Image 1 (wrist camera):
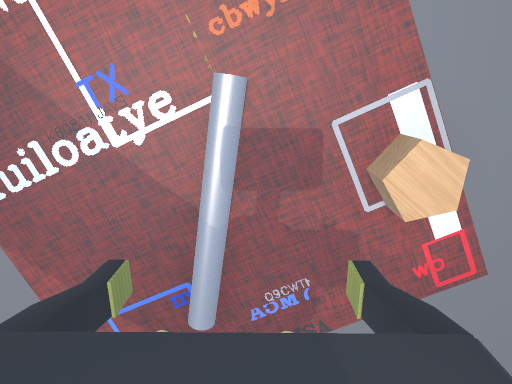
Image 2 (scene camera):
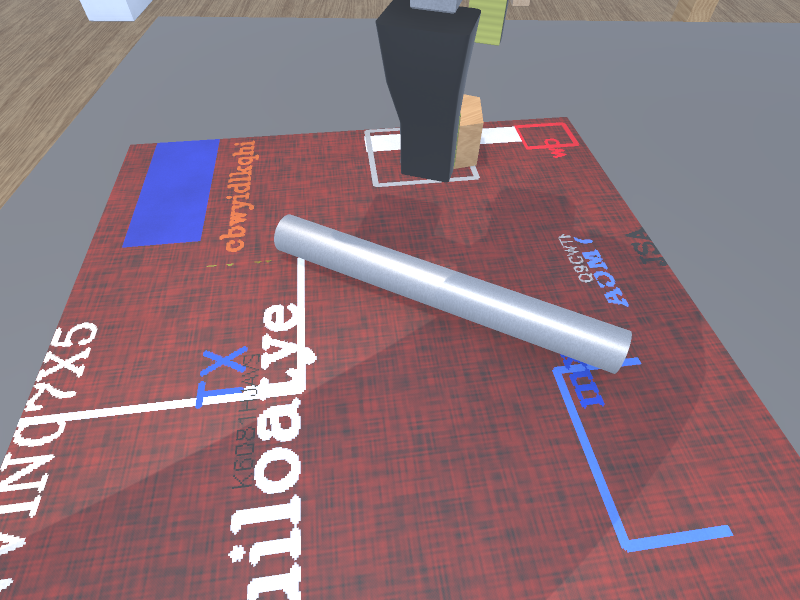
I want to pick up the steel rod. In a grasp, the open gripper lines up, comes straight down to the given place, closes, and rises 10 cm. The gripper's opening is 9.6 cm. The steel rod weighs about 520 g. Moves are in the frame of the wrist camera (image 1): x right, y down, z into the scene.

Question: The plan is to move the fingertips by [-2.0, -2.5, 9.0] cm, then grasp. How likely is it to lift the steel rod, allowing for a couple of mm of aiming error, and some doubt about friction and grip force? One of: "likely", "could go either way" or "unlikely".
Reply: could go either way

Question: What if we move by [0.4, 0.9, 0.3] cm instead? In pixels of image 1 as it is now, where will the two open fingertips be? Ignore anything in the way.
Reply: [142, 293] and [353, 294]

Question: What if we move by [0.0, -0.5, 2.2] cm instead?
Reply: [147, 254] and [334, 254]

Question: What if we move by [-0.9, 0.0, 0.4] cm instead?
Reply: [115, 273] and [325, 274]
